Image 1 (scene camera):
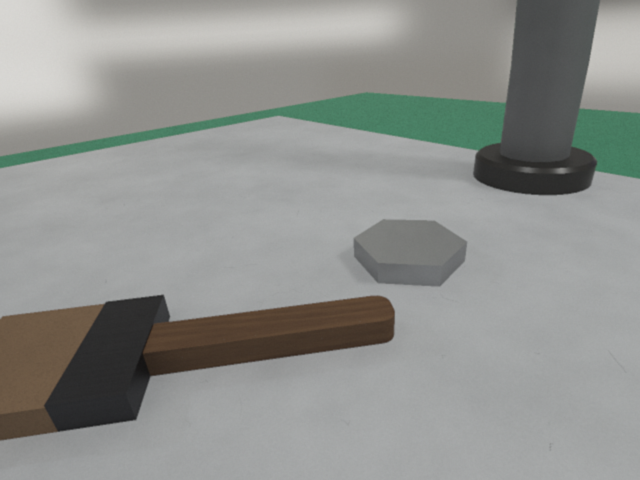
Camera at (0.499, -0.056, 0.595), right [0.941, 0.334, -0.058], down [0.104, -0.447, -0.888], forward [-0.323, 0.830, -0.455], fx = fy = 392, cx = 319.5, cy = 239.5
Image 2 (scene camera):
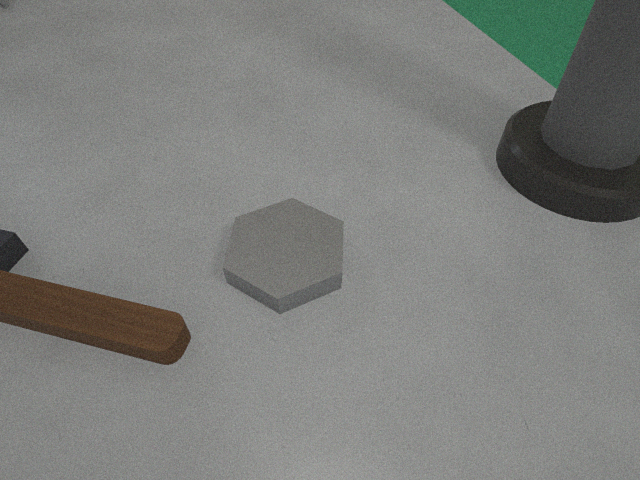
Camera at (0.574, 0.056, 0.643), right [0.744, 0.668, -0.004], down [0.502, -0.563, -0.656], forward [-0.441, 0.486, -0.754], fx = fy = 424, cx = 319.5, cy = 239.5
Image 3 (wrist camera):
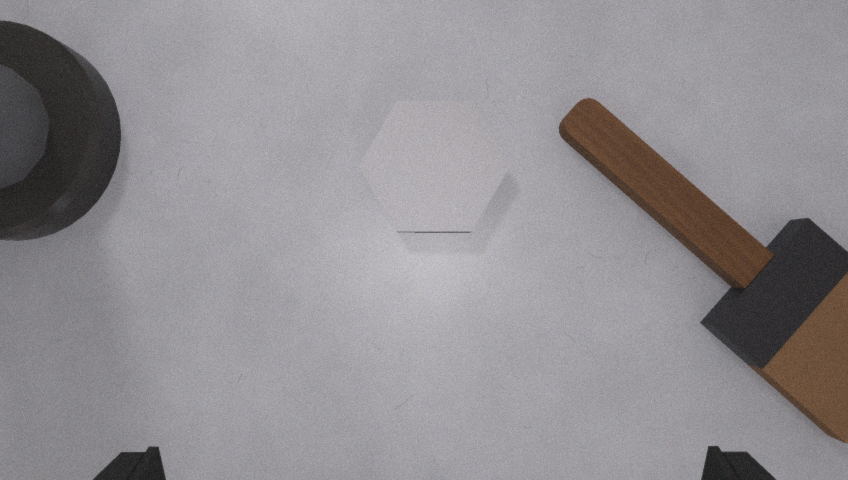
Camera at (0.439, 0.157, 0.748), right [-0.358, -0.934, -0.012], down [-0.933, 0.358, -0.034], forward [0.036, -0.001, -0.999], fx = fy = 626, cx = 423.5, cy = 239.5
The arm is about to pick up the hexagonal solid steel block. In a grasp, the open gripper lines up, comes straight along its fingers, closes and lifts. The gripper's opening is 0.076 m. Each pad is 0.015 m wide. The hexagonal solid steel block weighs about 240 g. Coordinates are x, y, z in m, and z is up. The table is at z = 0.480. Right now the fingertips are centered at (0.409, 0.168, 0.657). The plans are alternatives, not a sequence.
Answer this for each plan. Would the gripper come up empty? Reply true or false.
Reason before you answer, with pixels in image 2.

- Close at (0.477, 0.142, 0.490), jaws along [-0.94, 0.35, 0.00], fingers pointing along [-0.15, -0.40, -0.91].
Open fingertips: (259, 197) and (328, 308)
Their height above the table: 0.010 m
Way in: clear.
The fingers overlap it by 0.006 m from their tips.
Width at the pads: 0.053 m
Once gripped, the pads press on it head-on.
Weight: about 240 g
Center of mass: (286, 251)
The pads can hold that.
Answer: false

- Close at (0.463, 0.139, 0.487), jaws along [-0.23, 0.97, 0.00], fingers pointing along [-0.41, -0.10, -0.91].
Open fingertips: (215, 297) and (303, 193)
Their height above the table: 0.007 m
Way in: clear.
The fingers overlap it by 0.009 m from their tips.
Width at the pads: 0.054 m
Once gripped, the pads press on it head-on.
Weight: about 240 g
Center of mass: (286, 251)
The pads can hold that.
Answer: false

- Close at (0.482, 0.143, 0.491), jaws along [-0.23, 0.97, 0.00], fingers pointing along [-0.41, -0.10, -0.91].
Open fingertips: (251, 312) and (335, 200)
Their height above the table: 0.011 m
Way in: clear.
The fingers overlap it by 0.005 m from their tips.
Width at the pads: 0.054 m
Once gripped, the pads press on it about 5° from head-on.
Weight: about 240 g
Center of mass: (286, 251)
The pads can hold that.
Answer: false

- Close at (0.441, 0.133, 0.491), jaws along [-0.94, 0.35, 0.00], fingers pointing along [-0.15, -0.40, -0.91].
Open fingertips: (201, 174) and (253, 273)
Their height above the table: 0.011 m
Way in: a finger hits the hexagonal solid steel block at (270, 268).
Answer: true

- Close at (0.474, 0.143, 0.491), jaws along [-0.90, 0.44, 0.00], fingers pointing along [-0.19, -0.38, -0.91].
Open fingertips: (263, 191) and (315, 304)
Their height above the table: 0.011 m
Way in: clear.
The fingers overlap it by 0.005 m from their tips.
Width at the pads: 0.054 m
Once gripped, the pads press on it about 10° from head-on.
Weight: about 240 g
Center of mass: (286, 251)
The pads can hold that.
Answer: false

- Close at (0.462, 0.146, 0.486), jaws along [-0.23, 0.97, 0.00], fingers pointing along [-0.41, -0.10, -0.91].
Open fingertips: (227, 288) and (310, 188)
Their height above the table: 0.006 m
Way in: clear.
The fingers overlap it by 0.011 m from their tips.
Width at the pads: 0.054 m
Once gripped, the pads press on it head-on.
Weight: about 240 g
Center of mass: (286, 251)
The pads can hold that.
Answer: false
